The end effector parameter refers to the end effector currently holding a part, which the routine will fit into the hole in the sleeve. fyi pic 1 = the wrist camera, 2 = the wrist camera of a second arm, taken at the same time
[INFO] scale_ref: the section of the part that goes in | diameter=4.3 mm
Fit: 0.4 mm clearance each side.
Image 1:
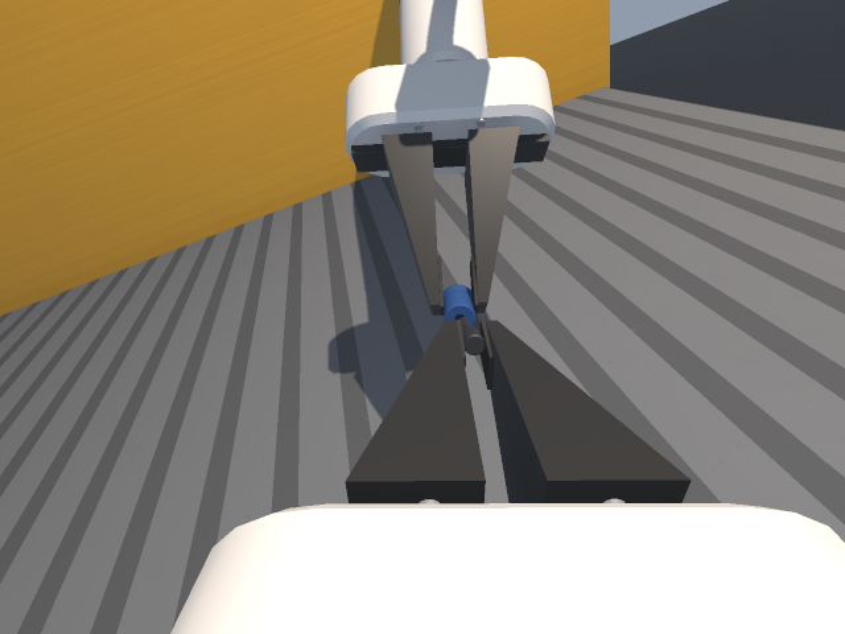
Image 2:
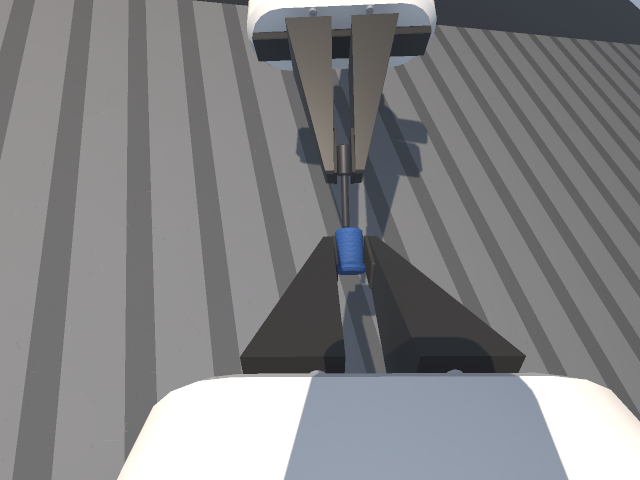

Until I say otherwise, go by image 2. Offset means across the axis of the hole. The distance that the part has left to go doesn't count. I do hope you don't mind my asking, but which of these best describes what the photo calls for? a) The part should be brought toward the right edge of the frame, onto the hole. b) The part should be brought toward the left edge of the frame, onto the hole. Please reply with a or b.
a
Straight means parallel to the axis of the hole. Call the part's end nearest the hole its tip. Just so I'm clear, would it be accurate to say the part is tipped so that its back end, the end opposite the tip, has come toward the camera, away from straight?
Yes
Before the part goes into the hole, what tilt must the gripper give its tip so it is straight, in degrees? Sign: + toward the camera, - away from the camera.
+17°
